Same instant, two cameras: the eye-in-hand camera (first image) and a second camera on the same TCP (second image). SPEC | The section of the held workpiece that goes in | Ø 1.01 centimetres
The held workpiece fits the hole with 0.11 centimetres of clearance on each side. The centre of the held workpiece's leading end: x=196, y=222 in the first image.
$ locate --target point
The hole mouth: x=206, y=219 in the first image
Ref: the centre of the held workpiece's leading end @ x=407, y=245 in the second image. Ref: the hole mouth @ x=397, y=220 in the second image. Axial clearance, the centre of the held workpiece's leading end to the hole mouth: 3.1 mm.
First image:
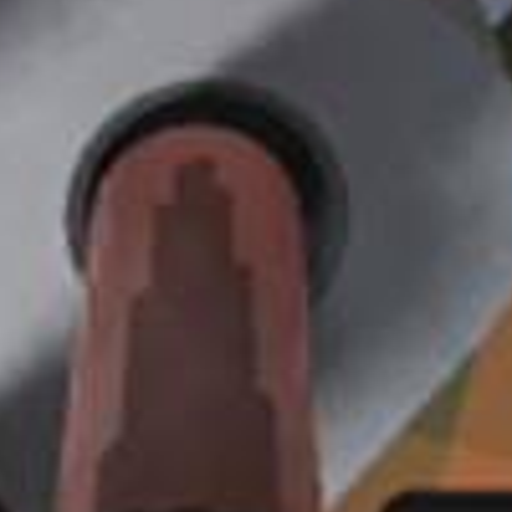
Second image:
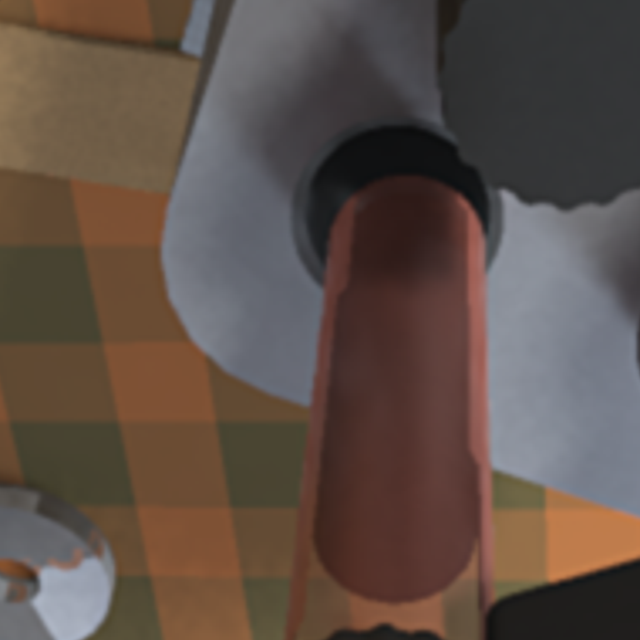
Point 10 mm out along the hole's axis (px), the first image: x=206, y=270
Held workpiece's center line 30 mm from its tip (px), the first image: x=191, y=421
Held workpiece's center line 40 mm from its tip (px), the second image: x=393, y=553
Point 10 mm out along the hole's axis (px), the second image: x=395, y=285
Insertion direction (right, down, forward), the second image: [0.03, -0.60, 0.80]
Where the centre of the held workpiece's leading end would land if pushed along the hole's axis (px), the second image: x=407, y=225
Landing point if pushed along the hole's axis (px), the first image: x=196, y=207
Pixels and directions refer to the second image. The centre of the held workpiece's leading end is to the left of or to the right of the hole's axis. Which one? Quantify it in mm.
Right, 1 mm
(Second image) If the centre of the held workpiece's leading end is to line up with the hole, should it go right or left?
Left
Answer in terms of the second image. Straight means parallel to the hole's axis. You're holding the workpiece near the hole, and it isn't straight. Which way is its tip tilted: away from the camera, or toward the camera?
away
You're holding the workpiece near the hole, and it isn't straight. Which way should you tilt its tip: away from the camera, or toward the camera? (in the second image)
toward
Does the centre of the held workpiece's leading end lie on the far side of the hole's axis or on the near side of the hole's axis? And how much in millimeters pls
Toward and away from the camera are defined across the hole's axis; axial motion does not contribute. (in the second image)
0 mm
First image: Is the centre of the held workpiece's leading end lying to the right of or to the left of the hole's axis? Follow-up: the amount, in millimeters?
Left, 1 mm
